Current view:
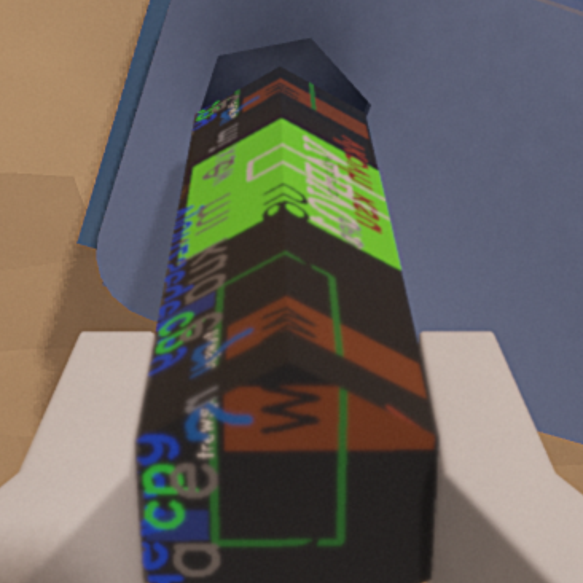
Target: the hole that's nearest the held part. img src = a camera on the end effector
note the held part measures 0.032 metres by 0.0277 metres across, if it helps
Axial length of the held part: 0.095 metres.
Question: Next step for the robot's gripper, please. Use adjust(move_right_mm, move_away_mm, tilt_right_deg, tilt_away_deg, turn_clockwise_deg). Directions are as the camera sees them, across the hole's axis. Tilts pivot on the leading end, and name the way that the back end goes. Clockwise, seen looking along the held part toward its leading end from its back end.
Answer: adjust(0.1, 0.0, 0, 2, 19)

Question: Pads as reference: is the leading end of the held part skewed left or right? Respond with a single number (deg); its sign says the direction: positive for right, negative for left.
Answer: -1

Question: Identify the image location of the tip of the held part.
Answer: (280, 160)

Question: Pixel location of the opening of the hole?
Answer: (280, 122)

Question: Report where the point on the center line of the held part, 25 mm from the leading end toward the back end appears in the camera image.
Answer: (281, 219)

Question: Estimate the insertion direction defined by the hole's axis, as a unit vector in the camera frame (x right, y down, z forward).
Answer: [-0.01, -0.41, 0.91]

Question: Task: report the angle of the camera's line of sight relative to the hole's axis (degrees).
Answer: 20

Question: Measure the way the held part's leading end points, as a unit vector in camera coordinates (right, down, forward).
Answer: [-0.01, -0.38, 0.92]

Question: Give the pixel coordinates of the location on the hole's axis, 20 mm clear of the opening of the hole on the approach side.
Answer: (281, 165)

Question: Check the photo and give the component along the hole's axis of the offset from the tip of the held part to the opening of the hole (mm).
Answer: 17.8

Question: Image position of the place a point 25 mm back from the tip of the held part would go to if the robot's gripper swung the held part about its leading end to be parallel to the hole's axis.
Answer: (281, 224)
